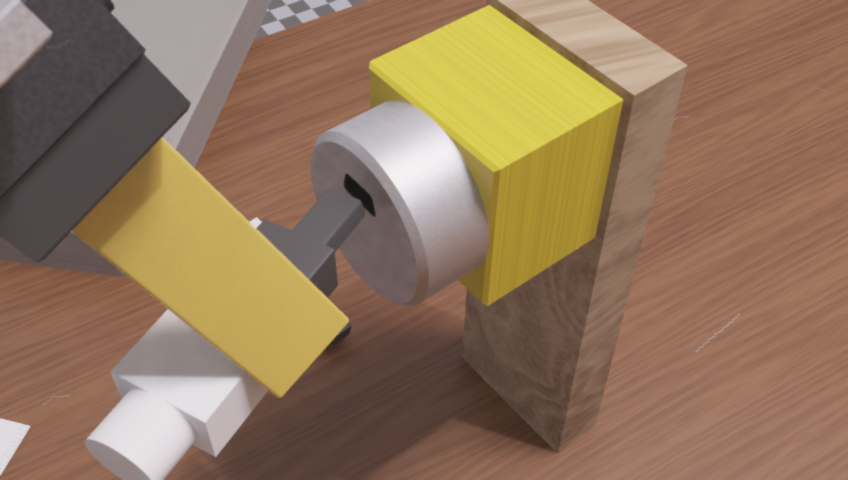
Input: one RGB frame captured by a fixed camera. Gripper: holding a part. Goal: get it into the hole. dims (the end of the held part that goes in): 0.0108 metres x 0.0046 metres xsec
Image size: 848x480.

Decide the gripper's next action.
Swing the part's back end 17.5° up in the image and 13.5° farther from the camera, pivoting on its tip. Move the part 0.20 cm farther from the camera. Then slide it straight in.
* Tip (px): (345, 200)
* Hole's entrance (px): (359, 194)
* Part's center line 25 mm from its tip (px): (282, 274)
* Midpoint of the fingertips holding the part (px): (270, 319)
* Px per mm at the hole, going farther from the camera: 1.7
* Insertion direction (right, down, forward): [0.78, -0.45, 0.43]
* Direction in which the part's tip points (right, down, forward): [0.49, -0.65, 0.58]
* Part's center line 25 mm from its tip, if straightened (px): (251, 250)
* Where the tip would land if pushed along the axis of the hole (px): (361, 191)
